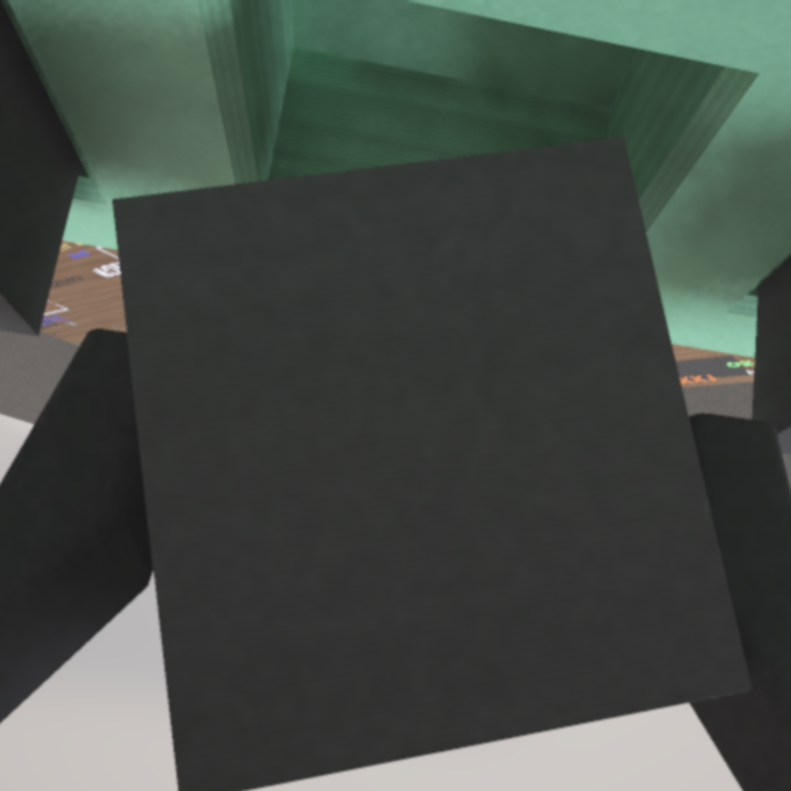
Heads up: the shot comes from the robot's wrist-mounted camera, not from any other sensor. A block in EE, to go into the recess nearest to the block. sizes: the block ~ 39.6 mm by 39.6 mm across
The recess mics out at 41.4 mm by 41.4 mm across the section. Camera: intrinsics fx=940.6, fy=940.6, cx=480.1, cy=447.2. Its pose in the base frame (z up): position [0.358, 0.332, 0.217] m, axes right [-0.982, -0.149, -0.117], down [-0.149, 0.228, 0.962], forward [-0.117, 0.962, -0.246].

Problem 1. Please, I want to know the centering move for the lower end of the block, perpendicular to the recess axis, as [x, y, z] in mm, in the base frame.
[-5.3, 0.2, 0.0]
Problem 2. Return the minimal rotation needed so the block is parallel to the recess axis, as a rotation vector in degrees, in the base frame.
[0, 17, 0]
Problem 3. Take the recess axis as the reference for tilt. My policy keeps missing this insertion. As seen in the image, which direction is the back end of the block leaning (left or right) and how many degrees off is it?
Right, 17 degrees
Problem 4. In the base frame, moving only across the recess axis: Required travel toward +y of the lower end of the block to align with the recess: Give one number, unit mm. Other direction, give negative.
0
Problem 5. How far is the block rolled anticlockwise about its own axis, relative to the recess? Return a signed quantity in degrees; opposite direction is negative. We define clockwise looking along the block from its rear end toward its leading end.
4
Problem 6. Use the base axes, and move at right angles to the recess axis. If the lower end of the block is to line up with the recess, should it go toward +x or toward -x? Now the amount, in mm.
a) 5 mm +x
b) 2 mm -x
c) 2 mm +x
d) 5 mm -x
d
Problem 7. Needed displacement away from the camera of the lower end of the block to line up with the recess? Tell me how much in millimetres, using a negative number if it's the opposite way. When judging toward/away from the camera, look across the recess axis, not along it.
0
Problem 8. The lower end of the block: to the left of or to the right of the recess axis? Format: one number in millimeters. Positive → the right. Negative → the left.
-5
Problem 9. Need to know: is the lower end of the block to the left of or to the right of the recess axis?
left
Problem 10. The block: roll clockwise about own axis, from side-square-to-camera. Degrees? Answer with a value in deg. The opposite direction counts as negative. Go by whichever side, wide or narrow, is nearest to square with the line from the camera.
3
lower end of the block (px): [380, 268]
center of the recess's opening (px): [450, 166]
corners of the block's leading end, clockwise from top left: [111, 198], [623, 136], [546, 312], [213, 360]
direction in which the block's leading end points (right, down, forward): [-0.18, -0.96, 0.19]
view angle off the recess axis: 59 deg
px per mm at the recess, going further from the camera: 5.2
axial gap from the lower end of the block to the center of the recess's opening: 12 mm
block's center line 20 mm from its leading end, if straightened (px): [349, 467]
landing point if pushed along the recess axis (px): [398, 155]
